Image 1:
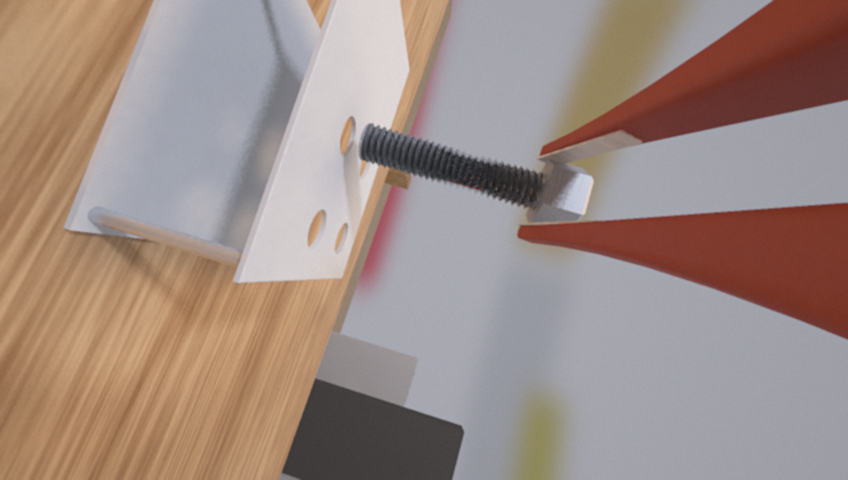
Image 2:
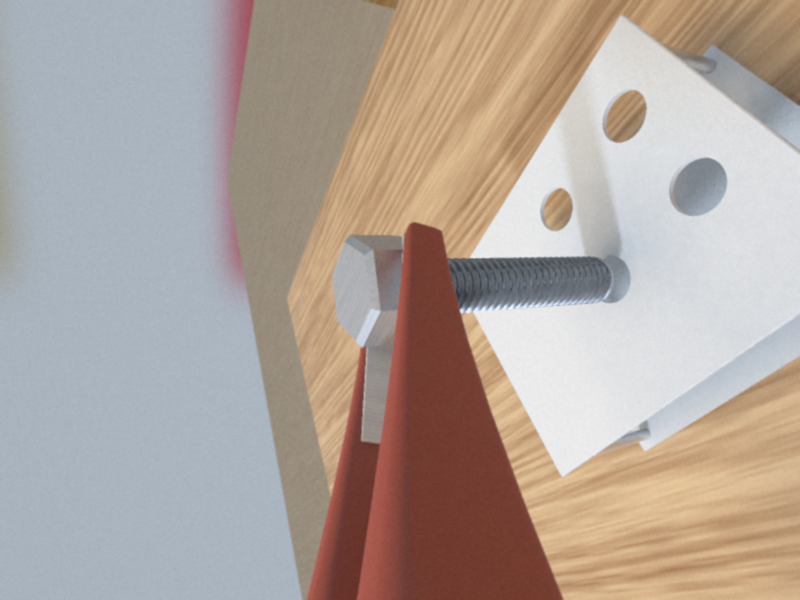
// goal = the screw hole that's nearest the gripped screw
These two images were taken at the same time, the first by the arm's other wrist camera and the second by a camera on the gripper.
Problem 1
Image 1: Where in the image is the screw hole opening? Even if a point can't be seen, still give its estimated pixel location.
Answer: (348, 136)

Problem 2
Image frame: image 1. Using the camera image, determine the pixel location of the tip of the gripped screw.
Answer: (365, 141)

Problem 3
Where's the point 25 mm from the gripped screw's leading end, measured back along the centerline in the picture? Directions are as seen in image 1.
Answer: (424, 158)

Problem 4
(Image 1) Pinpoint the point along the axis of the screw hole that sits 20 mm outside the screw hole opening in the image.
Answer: (395, 150)

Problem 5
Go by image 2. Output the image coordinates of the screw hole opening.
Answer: (609, 279)

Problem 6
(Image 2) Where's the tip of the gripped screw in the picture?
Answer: (594, 279)

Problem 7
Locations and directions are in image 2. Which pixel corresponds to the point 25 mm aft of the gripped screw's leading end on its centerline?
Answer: (538, 282)

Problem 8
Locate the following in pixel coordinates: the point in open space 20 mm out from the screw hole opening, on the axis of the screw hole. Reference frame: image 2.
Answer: (567, 281)

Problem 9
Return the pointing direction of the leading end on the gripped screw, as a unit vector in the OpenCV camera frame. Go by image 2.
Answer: [0.88, -0.05, 0.48]

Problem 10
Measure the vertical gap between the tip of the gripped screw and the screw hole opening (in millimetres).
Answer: 7

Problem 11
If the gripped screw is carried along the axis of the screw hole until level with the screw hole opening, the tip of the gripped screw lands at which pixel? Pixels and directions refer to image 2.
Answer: (609, 279)

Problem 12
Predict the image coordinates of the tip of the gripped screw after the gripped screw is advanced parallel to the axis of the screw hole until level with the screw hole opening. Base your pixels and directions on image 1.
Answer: (348, 136)

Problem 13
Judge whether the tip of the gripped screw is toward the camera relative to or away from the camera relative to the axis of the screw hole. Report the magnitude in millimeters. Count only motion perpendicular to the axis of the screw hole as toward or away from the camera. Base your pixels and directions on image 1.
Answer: 0 mm

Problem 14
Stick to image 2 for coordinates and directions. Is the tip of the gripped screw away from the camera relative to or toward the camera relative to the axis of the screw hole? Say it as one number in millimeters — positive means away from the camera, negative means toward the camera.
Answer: 0
